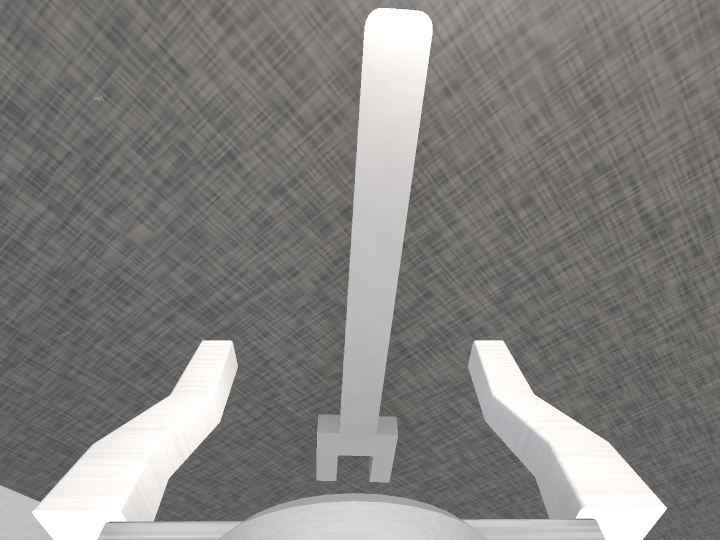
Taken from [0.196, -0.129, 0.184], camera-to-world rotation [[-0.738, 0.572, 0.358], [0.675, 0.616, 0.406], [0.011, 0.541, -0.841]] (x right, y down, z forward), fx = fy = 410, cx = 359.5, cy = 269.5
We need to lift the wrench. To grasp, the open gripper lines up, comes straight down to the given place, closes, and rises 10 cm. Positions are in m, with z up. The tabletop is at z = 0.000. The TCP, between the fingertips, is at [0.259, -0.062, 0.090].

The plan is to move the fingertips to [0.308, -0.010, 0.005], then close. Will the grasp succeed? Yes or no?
Yes

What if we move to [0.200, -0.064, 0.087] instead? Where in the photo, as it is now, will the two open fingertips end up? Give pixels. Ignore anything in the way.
[372, 230] and [647, 231]

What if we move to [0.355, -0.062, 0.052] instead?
[129, 396] and [285, 396]

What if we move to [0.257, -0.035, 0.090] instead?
[302, 393] and [520, 392]

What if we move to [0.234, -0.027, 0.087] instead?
[368, 365] and [588, 365]

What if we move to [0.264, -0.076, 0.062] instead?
[215, 285] and [420, 285]

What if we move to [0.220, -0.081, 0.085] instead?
[274, 230] and [545, 231]

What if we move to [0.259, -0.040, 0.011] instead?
[309, 265] and [458, 265]
